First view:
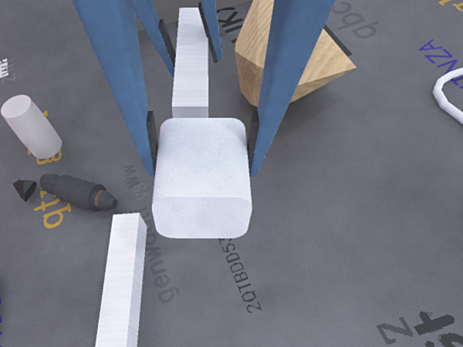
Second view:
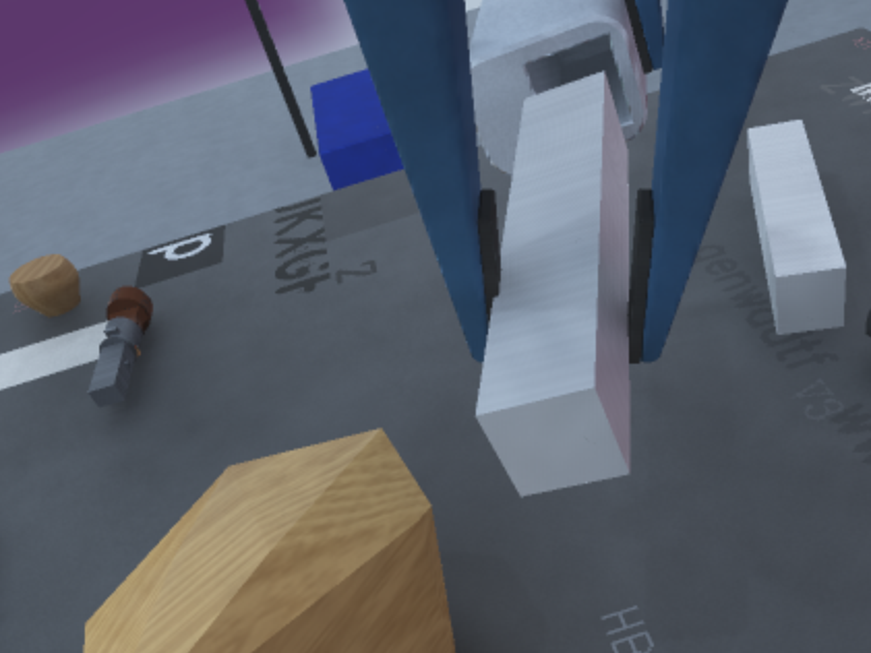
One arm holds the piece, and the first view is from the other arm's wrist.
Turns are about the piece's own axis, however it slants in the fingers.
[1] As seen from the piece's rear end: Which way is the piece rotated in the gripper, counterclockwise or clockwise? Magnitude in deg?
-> Counterclockwise, 19°
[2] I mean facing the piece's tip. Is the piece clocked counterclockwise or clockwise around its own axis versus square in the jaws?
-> Clockwise
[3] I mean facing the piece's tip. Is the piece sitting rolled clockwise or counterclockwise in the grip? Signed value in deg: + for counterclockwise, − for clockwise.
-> -19
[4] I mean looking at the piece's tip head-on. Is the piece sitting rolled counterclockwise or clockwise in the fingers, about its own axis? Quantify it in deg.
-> Clockwise, 19°
